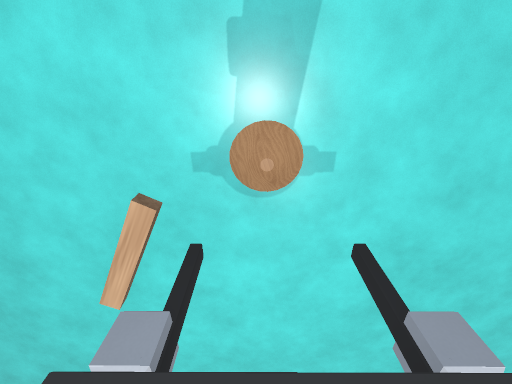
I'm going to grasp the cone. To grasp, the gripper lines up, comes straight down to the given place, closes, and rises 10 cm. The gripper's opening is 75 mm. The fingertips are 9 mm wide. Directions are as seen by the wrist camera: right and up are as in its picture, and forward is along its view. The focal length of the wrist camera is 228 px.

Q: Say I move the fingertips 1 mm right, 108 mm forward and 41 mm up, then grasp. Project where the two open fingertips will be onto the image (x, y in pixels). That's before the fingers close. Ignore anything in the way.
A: (230, 179) and (306, 179)

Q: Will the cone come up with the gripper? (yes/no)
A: no

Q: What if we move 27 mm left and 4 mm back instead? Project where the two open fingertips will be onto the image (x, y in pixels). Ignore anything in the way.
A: (146, 252) and (299, 251)

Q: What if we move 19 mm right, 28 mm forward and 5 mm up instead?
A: (243, 231) and (363, 231)

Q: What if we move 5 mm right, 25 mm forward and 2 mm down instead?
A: (220, 242) and (342, 242)

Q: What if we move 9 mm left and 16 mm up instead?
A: (185, 218) and (333, 218)
